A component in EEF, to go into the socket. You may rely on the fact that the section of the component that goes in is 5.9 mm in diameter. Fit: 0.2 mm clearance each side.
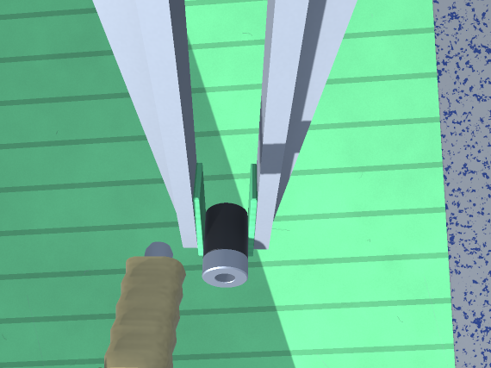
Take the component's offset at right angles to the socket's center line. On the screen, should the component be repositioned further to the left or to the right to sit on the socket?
It should be repositioned further to the right.

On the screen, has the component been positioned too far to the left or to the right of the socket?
It has been positioned too far to the left.

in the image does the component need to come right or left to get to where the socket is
right

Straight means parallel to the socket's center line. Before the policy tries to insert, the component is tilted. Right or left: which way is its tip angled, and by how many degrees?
Right, 3.0 degrees

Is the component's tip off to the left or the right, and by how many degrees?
The right, 3.0°

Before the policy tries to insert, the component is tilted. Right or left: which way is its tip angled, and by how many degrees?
Right, 3.0 degrees

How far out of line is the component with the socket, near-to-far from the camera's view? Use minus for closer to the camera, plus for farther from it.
-40.3 mm

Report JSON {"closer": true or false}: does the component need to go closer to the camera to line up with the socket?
{"closer": false}
